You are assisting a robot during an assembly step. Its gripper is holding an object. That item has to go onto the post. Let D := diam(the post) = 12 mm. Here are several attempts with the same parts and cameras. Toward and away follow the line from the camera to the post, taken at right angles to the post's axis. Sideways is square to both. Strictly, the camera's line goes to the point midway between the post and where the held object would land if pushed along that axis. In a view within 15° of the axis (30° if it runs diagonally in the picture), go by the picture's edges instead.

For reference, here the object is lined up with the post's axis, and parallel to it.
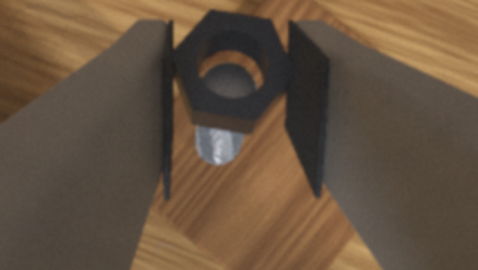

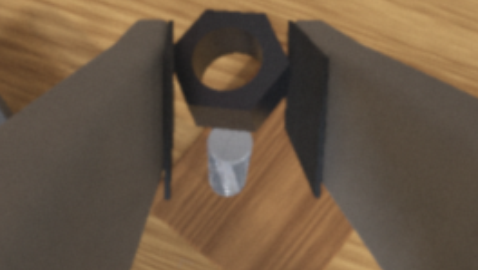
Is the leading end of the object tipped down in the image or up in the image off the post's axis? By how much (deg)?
down, 6°

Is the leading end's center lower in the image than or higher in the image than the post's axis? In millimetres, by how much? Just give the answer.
lower, 1.6 mm
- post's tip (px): [230, 141]
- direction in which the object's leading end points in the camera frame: [0.19, 0.43, 0.88]

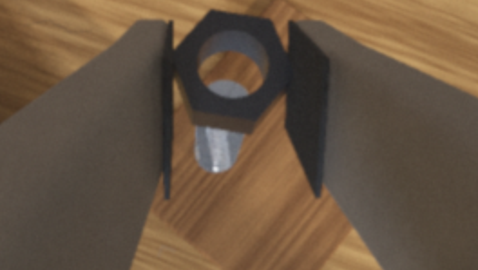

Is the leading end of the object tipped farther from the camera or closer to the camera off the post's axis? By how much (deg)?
0°

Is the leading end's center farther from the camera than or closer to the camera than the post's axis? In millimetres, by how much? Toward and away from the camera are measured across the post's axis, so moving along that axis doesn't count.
farther, 0.1 mm
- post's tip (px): [225, 105]
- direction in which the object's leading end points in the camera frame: [0.00, 0.31, 0.95]

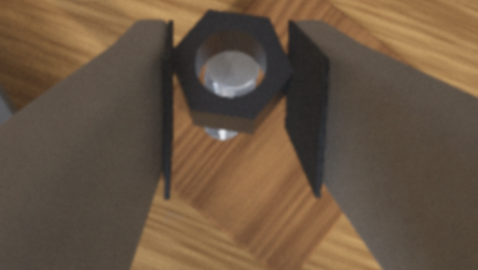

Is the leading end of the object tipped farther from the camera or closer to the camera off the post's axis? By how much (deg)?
0°

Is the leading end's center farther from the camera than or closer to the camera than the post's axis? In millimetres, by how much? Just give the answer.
closer, 9.3 mm
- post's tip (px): [233, 63]
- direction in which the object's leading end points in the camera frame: [0.07, 0.33, 0.94]

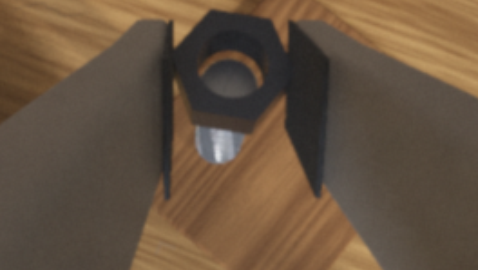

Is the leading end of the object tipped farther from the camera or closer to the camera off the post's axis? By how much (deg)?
0°

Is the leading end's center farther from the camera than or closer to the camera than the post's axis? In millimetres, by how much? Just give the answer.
closer, 0.1 mm
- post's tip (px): [228, 85]
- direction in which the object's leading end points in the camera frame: [0.00, 0.32, 0.95]

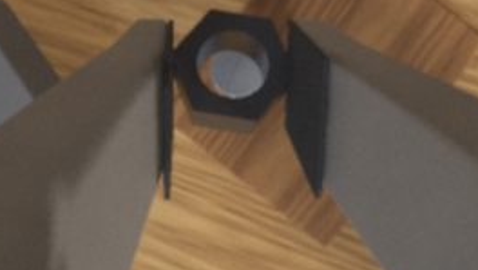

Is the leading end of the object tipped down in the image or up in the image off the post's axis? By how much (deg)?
down, 14°

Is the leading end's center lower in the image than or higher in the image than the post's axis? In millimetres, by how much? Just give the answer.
lower, 3.5 mm
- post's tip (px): [237, 69]
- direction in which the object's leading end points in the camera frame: [0.00, 0.31, 0.95]

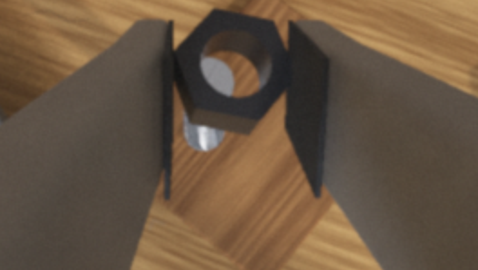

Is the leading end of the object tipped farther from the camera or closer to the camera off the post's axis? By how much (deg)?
closer, 1°

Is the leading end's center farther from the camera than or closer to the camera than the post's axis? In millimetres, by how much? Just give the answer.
closer, 8.9 mm
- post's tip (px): [208, 80]
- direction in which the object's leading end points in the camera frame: [-0.10, 0.33, 0.94]

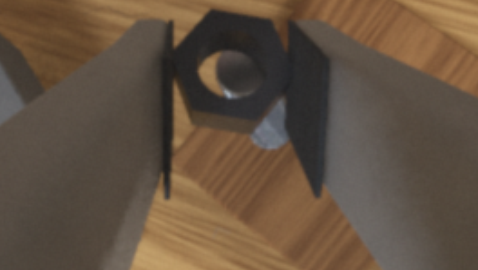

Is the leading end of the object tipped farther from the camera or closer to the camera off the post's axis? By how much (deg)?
farther, 7°

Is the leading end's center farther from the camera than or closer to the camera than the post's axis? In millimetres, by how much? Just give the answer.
closer, 3.9 mm
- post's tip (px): [242, 67]
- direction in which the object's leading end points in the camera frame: [0.00, 0.31, 0.95]
